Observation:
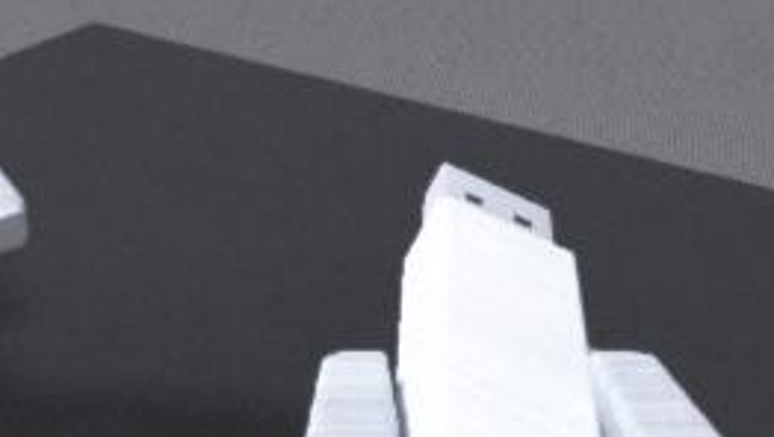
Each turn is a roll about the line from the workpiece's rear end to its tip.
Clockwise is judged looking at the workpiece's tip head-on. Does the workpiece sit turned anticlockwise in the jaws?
yes
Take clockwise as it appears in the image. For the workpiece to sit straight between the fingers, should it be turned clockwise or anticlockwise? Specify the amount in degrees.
24 degrees anticlockwise
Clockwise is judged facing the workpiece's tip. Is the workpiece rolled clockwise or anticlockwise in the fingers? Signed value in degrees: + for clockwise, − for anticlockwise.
-24
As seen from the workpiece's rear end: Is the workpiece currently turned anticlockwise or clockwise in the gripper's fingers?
clockwise
